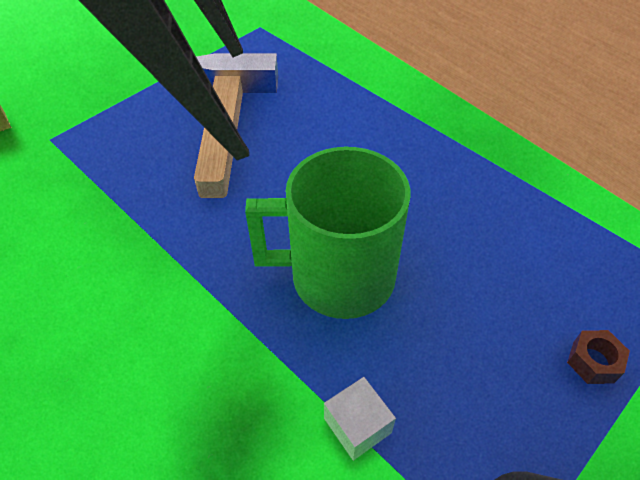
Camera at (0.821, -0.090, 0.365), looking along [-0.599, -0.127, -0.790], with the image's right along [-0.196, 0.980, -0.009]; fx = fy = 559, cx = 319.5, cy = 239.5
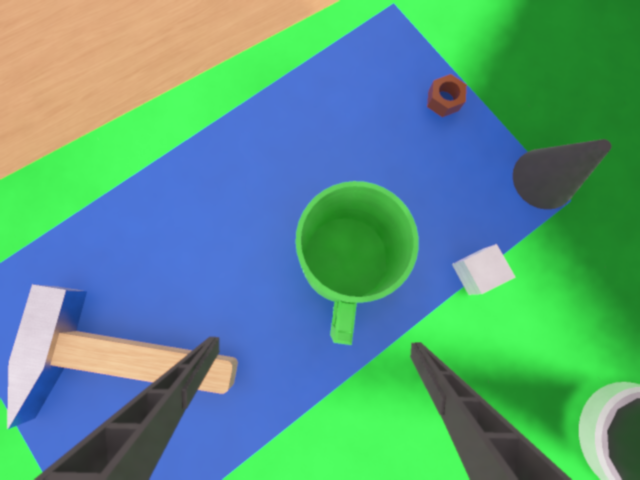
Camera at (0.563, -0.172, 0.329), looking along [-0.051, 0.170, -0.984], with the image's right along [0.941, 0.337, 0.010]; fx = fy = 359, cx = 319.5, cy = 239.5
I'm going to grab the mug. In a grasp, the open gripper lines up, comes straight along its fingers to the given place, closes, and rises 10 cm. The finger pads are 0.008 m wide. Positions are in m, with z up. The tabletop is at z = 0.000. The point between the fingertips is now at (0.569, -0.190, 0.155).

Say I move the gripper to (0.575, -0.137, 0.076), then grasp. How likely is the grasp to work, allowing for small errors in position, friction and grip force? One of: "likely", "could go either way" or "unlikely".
likely

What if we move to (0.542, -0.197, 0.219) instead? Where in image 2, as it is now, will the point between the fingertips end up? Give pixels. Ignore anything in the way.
(220, 364)

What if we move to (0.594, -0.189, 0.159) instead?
(368, 363)
